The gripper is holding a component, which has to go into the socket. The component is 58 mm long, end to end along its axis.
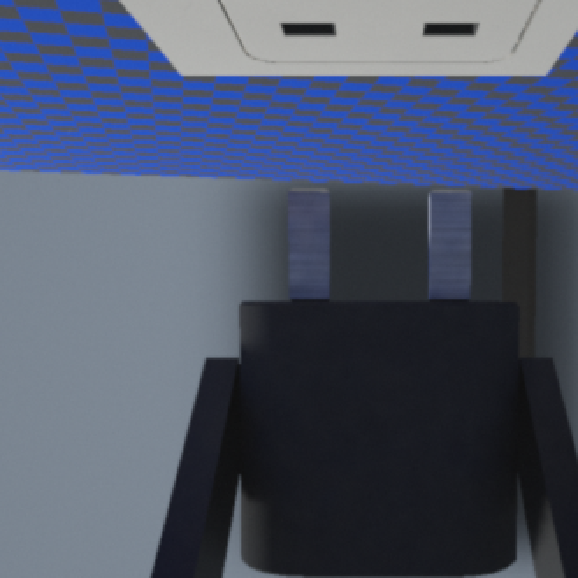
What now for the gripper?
It's lined up and straight, so guide it straight in.
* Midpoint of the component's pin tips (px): [379, 190]
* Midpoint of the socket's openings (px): [379, 29]
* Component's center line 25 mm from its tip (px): [379, 349]
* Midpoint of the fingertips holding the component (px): [379, 395]
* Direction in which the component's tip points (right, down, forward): [0.00, -1.00, -0.07]
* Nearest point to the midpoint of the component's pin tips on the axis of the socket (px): [379, 190]
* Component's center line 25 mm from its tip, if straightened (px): [379, 349]
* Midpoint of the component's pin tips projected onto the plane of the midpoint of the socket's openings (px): [379, 29]
